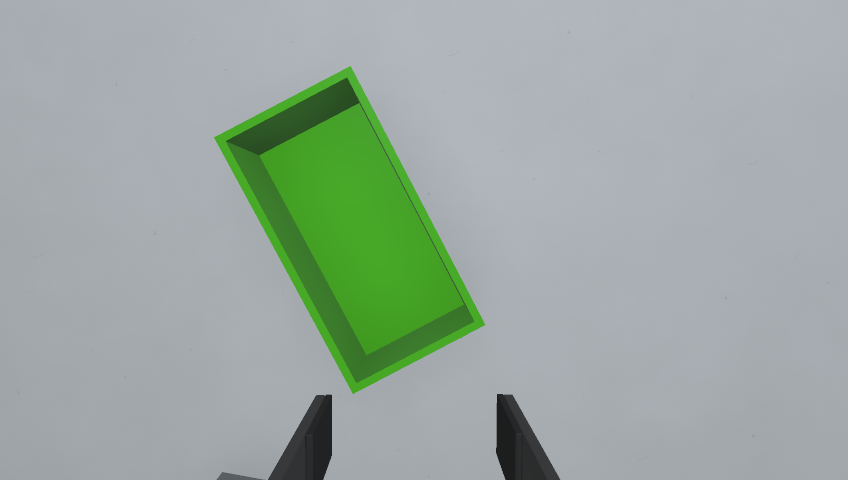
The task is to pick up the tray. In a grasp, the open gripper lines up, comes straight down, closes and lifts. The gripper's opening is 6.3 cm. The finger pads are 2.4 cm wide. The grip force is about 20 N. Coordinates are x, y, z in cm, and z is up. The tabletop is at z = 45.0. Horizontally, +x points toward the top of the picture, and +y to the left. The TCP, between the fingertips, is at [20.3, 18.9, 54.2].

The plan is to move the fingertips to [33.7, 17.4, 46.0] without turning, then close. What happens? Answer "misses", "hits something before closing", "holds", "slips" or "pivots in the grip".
hits something before closing
